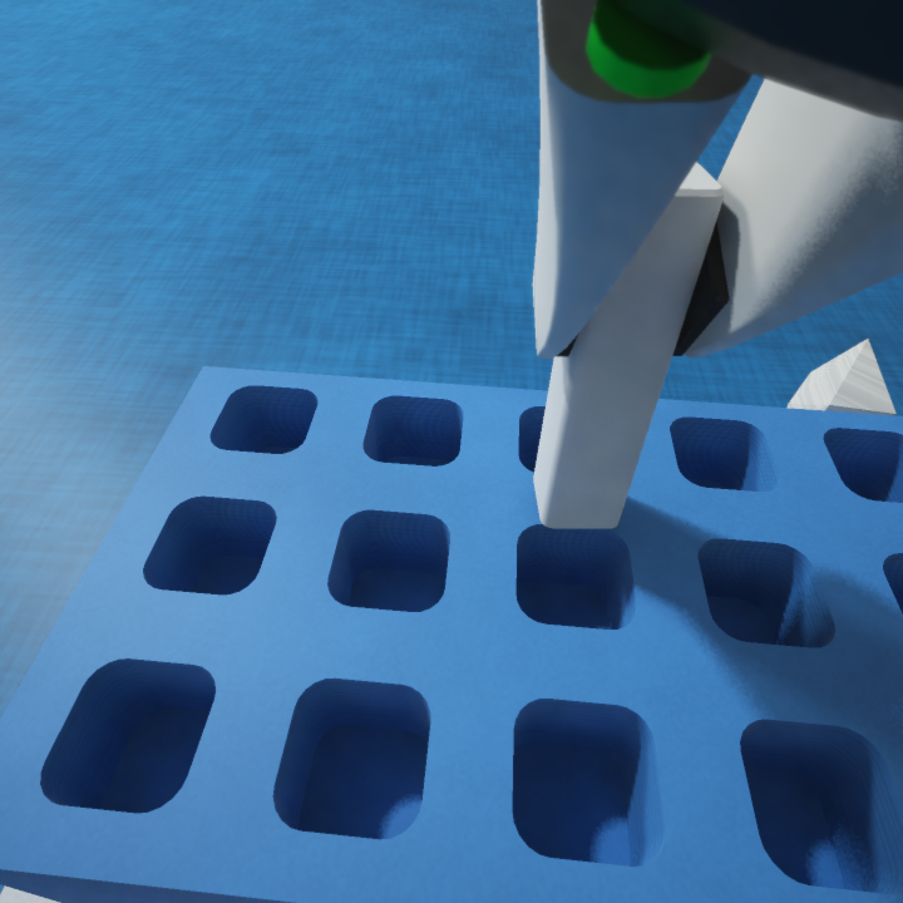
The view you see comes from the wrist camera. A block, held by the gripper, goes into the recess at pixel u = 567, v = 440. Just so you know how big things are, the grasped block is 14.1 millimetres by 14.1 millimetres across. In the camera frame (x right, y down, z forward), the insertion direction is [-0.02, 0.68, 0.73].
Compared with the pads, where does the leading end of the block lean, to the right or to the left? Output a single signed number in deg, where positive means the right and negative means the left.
-2
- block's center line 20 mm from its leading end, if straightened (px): (594, 424)
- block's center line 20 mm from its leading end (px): (594, 417)
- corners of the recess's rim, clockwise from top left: (519, 404), (611, 411), (620, 480), (518, 473)
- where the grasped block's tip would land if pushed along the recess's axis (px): (571, 510)
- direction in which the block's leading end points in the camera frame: [-0.03, 0.74, 0.67]
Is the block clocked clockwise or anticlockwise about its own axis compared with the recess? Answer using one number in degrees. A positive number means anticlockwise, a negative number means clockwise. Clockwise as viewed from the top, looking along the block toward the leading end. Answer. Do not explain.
6
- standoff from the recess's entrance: 2.5 mm
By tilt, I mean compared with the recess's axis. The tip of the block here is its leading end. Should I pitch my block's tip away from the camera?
Yes.
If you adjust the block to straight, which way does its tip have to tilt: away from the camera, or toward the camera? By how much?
Away from the camera, 5 degrees
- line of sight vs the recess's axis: 45°
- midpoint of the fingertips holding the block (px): (615, 320)
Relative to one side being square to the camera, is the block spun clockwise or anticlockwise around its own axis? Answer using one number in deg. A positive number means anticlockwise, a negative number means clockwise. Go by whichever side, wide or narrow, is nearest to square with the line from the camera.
19
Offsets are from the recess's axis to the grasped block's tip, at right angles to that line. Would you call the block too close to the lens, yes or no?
Yes
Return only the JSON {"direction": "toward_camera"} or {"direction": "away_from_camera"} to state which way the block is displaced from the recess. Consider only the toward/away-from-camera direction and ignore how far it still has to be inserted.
{"direction": "toward_camera"}
